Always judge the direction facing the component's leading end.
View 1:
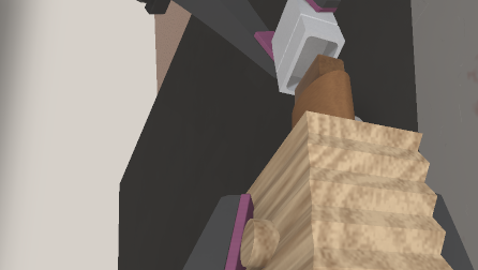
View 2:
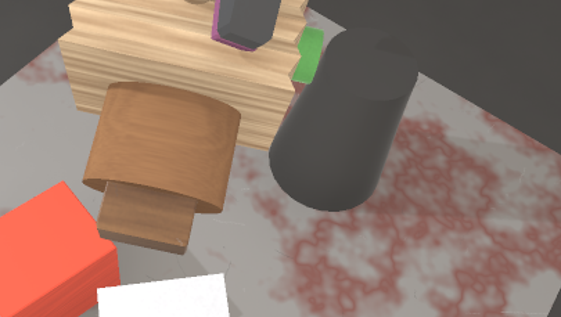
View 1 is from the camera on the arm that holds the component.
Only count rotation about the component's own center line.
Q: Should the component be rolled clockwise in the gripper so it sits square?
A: Yes
